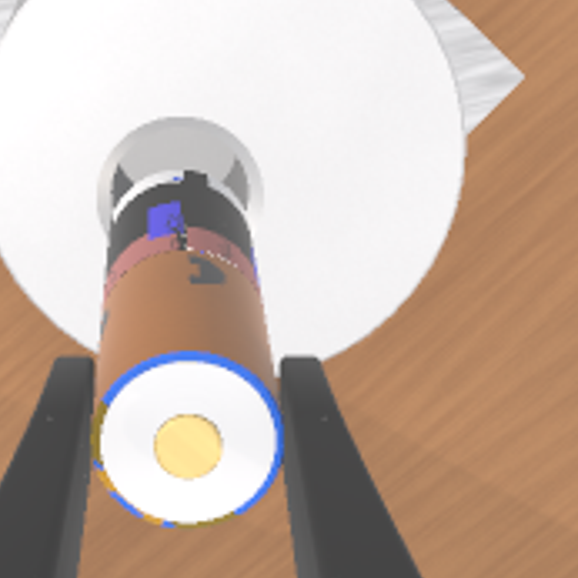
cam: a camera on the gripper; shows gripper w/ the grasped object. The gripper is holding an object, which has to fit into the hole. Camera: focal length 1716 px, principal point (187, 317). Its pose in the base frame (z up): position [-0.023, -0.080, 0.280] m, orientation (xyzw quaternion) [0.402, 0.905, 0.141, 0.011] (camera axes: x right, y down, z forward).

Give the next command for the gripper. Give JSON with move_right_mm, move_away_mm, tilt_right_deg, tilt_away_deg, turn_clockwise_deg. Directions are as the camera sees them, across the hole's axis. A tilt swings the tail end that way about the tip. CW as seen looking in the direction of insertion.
{"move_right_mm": 0.4, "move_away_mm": -0.3, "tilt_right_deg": 0, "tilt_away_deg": 0, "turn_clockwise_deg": 0}

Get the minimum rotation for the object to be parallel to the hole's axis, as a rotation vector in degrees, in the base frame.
[0, 0, 0]

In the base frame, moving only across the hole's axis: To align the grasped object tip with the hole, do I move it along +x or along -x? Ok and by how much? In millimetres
0.5 mm -x

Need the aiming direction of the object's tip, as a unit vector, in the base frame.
[-0.11, 0.00, -0.99]

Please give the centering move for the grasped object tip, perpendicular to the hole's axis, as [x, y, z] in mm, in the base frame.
[-0.5, 0.0, 0.1]
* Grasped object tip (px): (179, 237)
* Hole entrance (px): (180, 198)
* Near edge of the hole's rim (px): (176, 130)
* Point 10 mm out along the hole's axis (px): (181, 219)
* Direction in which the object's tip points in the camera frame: [-0.02, -0.34, 0.94]
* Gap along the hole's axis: 17.1 mm
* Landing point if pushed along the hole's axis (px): (177, 200)
